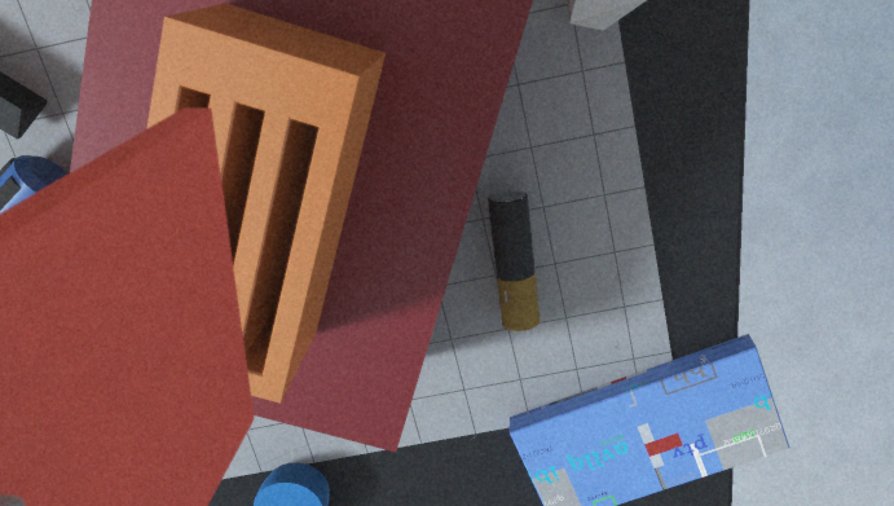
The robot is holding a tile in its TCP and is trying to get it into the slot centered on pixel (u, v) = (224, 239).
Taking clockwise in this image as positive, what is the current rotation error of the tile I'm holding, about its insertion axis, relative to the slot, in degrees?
-17°
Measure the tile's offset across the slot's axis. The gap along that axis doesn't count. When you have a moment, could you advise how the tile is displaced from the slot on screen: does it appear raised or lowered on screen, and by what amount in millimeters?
Raised, 7 mm
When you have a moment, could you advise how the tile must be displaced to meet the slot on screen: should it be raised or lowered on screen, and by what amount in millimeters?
Lowered, 7 mm
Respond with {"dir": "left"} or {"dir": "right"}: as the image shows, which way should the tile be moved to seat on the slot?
{"dir": "left"}
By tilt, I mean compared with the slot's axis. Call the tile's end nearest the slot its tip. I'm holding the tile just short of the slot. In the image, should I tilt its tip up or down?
Down
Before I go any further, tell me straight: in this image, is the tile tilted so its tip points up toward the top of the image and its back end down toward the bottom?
Yes
